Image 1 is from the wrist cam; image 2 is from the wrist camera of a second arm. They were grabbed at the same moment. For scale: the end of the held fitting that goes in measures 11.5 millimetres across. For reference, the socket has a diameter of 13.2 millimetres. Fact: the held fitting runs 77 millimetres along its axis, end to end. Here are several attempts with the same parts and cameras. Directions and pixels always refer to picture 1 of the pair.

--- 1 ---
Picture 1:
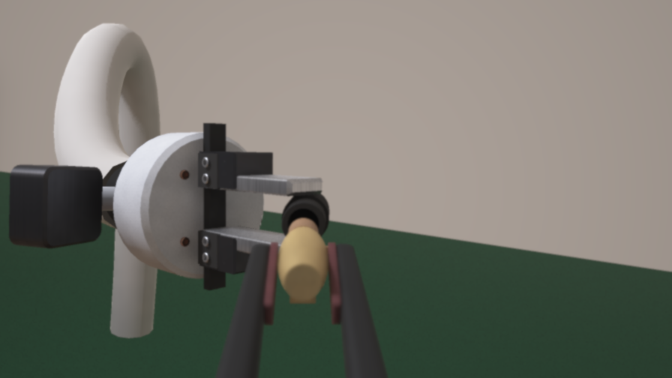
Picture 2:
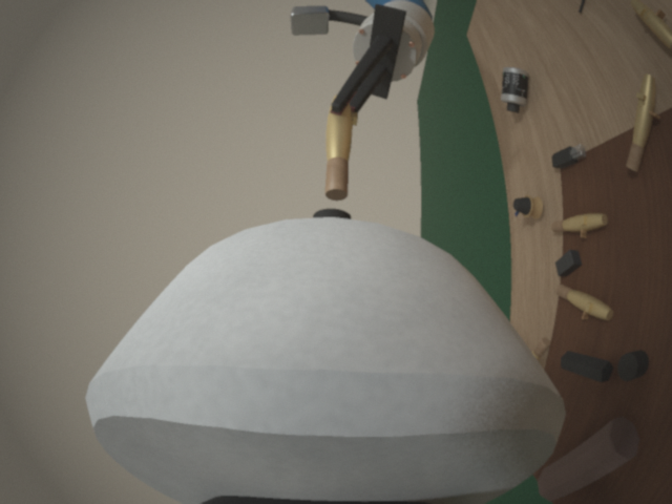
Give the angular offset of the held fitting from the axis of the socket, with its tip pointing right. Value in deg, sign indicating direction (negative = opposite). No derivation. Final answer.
-3
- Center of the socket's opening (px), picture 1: (303, 224)

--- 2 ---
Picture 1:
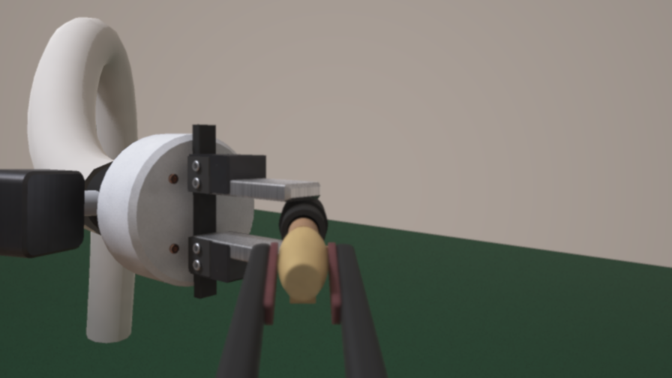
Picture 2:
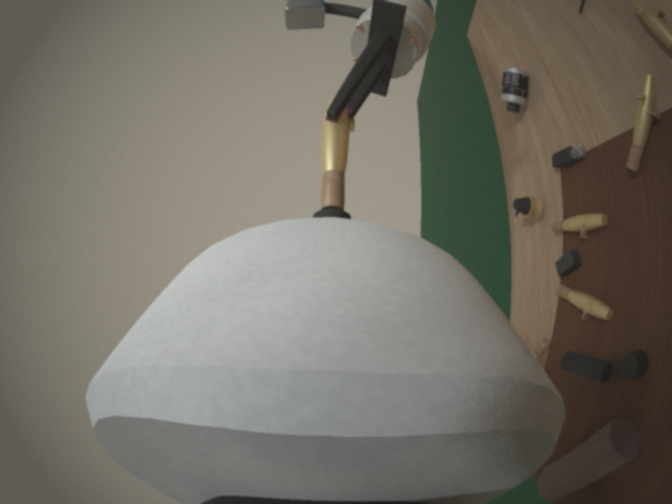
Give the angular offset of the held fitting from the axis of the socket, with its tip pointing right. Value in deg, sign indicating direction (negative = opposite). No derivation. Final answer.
0
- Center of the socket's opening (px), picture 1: (303, 231)

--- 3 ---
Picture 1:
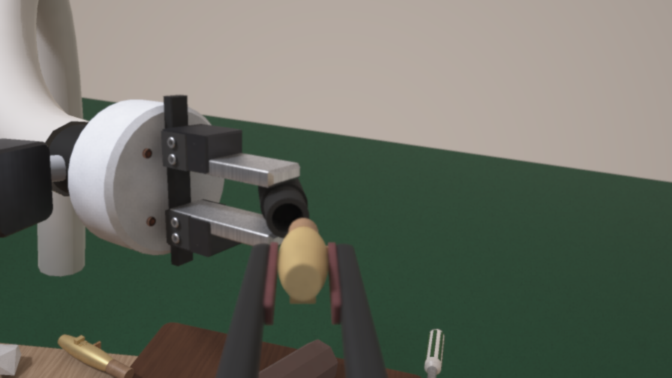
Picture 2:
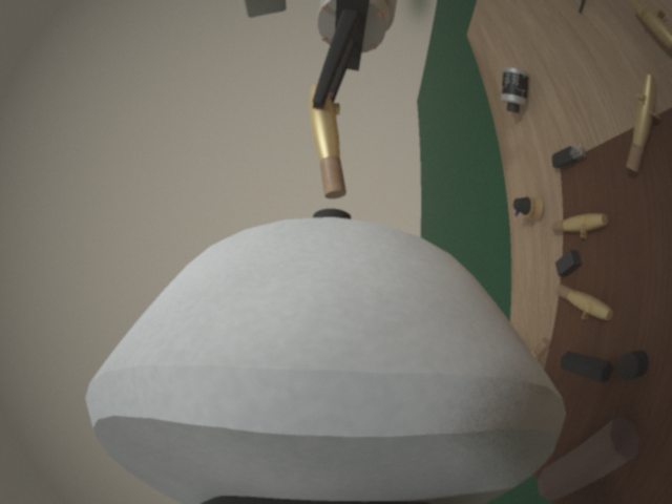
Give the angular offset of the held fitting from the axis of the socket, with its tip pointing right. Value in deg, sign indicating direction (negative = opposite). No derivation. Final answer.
3
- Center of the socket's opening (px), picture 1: (287, 218)
